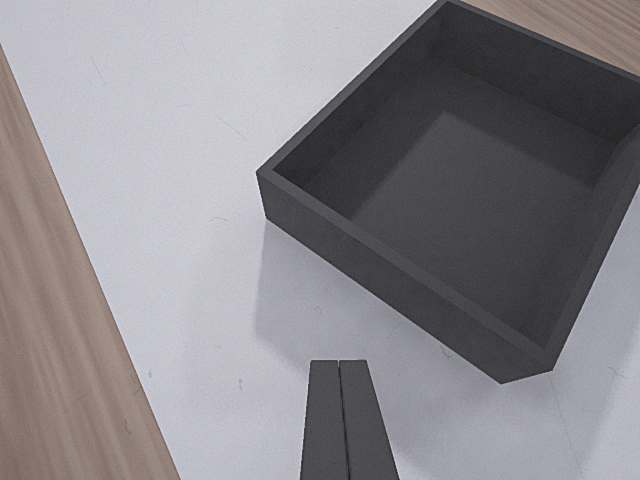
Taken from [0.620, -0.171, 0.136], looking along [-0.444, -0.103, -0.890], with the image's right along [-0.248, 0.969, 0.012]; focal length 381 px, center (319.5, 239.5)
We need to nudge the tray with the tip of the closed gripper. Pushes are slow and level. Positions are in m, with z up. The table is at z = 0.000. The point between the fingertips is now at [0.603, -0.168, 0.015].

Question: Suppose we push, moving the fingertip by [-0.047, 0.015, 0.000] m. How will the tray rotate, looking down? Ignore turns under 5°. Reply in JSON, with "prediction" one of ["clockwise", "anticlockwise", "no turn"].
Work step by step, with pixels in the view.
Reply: The push goes from [338, 375] to [409, 250].
In the view, it goes mostly up.
The center of mass is at [463, 166]. Projected to the push's height, it's at [467, 158].
The push's line passes through the center of mass.
Pushing up, through the center of mass, slides it with almost no turn.
Answer: {"prediction": "no turn"}

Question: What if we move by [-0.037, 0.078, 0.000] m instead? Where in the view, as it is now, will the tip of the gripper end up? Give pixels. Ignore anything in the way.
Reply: [598, 322]

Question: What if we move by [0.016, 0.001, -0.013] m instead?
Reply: [326, 434]
